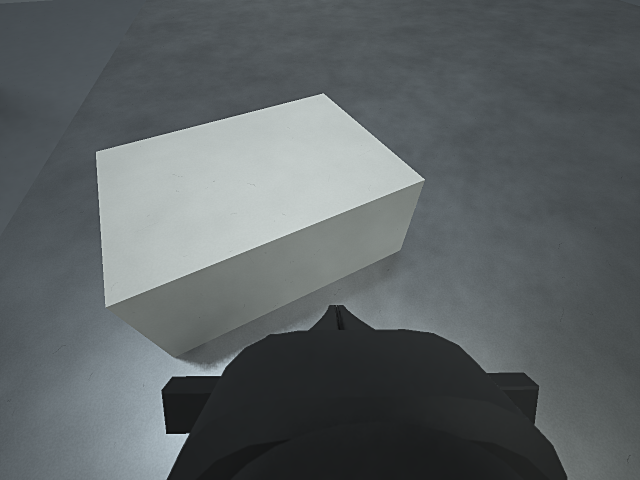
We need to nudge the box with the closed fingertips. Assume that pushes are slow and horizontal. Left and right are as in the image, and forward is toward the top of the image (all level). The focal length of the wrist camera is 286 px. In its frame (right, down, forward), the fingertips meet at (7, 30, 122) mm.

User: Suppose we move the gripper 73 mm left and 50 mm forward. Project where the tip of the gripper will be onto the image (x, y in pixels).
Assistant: (197, 224)

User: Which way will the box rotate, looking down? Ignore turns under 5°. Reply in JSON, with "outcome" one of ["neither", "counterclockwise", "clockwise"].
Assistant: {"outcome": "clockwise"}

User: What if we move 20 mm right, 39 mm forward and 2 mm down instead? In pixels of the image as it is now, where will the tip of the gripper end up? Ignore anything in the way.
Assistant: (371, 242)

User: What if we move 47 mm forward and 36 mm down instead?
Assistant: (331, 264)

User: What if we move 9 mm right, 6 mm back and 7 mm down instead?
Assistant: (358, 330)

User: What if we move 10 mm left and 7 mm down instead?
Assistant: (313, 317)

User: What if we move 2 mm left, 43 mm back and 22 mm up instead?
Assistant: (337, 423)

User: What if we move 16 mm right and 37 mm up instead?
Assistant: (389, 261)

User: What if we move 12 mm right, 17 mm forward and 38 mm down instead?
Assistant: (354, 311)

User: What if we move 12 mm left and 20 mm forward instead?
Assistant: (310, 271)
